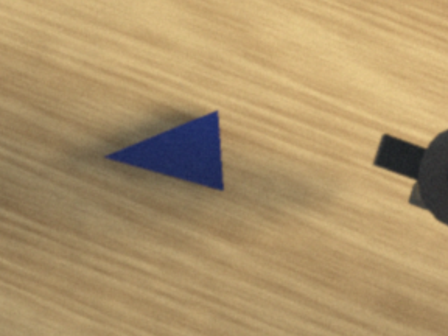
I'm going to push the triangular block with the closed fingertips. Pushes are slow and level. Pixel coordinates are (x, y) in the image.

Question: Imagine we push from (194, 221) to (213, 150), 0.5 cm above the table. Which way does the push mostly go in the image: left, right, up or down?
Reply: up

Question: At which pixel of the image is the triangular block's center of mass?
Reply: (181, 153)

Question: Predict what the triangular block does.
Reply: It slides, and turns counterclockwise by about 45° (seen from above).
